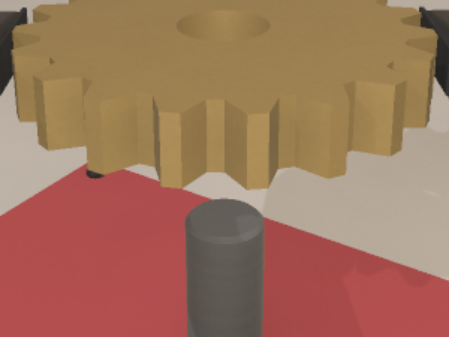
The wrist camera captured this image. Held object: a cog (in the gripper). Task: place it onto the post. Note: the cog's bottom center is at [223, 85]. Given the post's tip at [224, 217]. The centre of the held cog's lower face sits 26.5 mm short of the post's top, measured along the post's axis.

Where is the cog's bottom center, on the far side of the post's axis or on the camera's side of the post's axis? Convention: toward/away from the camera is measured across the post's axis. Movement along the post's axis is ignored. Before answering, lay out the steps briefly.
Bottom at [223, 85], post at [224, 217]
Gap along the axis ≈ 26.5 mm
Pushed straight on, it lands at [223, 245]
Its miss has a component of 28.0 px towards the camera
Scale that way ≈ 3.58 px/mm
Offset = 28.0 / 3.58 = 7.8 mm
So: Camera's side
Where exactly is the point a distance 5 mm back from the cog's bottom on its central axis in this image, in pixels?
[223, 52]
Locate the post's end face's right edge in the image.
[259, 217]
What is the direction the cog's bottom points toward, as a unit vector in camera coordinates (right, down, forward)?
[0.01, 0.95, 0.32]
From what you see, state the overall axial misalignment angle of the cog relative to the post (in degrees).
0
